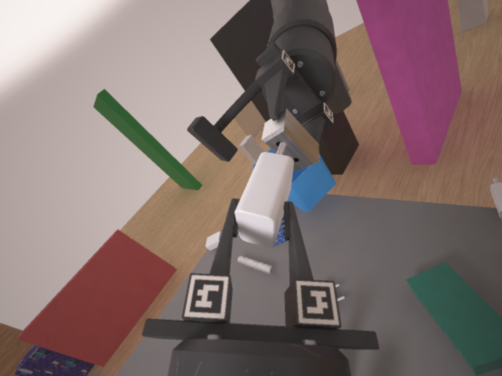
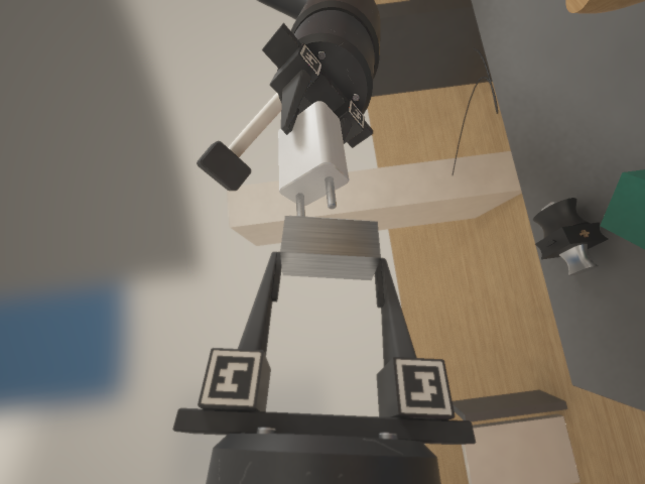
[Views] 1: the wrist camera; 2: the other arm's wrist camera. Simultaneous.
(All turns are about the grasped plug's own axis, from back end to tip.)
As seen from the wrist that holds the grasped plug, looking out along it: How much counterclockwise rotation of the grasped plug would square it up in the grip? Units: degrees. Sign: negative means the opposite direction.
-6
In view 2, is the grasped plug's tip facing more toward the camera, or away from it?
toward
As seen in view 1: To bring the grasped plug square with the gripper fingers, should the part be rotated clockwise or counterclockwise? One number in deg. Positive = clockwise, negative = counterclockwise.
6
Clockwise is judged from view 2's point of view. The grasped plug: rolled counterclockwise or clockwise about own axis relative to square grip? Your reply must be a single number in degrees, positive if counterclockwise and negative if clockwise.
-6
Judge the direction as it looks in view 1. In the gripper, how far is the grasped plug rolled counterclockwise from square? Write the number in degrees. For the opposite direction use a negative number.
6
